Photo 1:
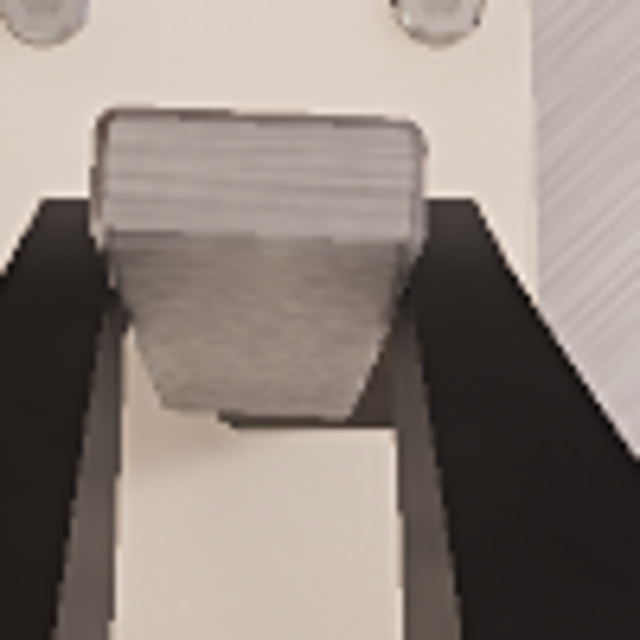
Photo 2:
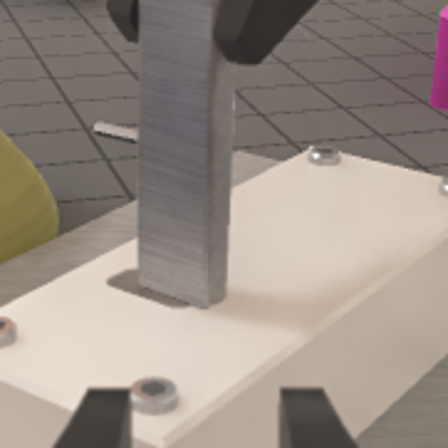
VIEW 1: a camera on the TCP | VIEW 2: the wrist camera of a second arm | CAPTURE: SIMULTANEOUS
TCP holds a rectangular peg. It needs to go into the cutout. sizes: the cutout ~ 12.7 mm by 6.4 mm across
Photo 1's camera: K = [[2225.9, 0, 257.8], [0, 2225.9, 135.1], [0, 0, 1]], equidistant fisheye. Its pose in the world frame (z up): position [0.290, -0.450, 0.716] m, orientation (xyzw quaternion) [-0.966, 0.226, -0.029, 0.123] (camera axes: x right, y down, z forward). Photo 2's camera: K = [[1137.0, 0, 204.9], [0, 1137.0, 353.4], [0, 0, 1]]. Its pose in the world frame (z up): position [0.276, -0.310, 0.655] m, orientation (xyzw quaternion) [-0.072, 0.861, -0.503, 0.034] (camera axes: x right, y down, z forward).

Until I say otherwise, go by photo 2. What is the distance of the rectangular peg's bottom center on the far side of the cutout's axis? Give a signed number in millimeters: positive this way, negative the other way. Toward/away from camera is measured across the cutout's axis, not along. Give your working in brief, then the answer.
Bottom at (181, 293), cutout at (156, 287)
Gap along the axis ≈ 0.2 mm
Pushed straight in, it lands at (181, 294)
Its miss has a component of 7.8 px toward the camera
Scale that way ≈ 3.59 px/mm
Offset = 7.8 / 3.59 = 2.2 mm
=> -2.2
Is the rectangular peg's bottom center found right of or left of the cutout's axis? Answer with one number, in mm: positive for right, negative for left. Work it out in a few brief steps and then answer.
Bottom at (181, 293), cutout at (156, 287)
Gap along the axis ≈ 0.2 mm
Pushed straight in, it lands at (181, 294)
Its miss has a component of 25.1 px right
Scale that way ≈ 8.09 px/mm
Offset = 25.1 / 8.09 = 3.1 mm
=> +3.1
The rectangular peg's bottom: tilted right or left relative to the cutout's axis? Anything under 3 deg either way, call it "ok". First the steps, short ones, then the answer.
Bottom at (181, 293)
30 mm back along its center line: (187, 47)
If it were straight, that would be at (182, 48)
The difference has a component of 4.2 px right
At about 9.08 px/mm, that's 4.2 / 9.08 = 0.5 mm
Its top leans asin(0.5 / 30) = 1° that way, so its bottom points left
=> ok
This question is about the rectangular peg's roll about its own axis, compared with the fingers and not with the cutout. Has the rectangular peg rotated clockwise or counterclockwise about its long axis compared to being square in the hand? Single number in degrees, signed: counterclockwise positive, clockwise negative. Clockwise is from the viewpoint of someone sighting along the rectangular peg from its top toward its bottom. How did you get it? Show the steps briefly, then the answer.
Across its bottom, its midline runs from (150, 282) to (213, 305)
Square in the fingers, that would run from (149, 282) to (215, 304)
So it's rolled about 2° clockwise
=> -2
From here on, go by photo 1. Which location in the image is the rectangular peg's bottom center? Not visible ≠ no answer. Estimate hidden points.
(258, 373)
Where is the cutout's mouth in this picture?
(325, 371)
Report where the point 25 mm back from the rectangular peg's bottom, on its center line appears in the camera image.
(258, 305)
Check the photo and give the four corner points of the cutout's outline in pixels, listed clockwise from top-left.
(213, 315), (437, 314), (439, 427), (212, 427)
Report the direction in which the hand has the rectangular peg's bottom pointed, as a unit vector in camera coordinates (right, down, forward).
[0.00, 0.23, 0.97]
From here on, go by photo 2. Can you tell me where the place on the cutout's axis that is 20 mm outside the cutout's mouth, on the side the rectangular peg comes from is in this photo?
(155, 131)
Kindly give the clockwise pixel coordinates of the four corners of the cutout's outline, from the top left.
(100, 282), (132, 265), (212, 291), (182, 310)
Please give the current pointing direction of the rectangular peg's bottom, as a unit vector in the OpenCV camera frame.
[-0.03, 0.88, 0.47]
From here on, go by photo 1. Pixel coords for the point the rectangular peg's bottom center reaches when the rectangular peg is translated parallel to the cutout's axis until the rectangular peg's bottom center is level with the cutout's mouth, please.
(258, 373)
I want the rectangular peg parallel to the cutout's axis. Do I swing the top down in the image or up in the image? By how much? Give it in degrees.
1 deg up
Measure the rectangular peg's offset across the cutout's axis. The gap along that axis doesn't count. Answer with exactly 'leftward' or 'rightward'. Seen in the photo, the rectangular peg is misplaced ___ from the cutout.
leftward
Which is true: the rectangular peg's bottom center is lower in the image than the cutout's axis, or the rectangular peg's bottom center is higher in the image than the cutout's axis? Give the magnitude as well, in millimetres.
0.1 mm lower
